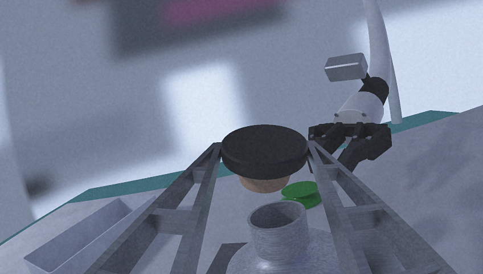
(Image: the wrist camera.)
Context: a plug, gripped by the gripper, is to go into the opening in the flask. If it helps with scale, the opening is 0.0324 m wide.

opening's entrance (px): (275, 213)
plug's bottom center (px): (264, 177)
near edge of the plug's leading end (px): (266, 193)
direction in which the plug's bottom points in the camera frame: [0.04, 0.90, 0.43]
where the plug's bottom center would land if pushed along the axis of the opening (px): (273, 218)
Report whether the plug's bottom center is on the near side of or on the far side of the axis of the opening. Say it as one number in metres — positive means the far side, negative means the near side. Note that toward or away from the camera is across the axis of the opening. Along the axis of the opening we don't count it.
-0.0045
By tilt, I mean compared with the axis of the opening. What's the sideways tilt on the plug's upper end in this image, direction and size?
Right, 11°
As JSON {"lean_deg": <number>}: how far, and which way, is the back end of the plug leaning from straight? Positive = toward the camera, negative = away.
{"lean_deg": 18}
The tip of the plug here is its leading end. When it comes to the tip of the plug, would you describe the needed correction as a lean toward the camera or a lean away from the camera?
Toward
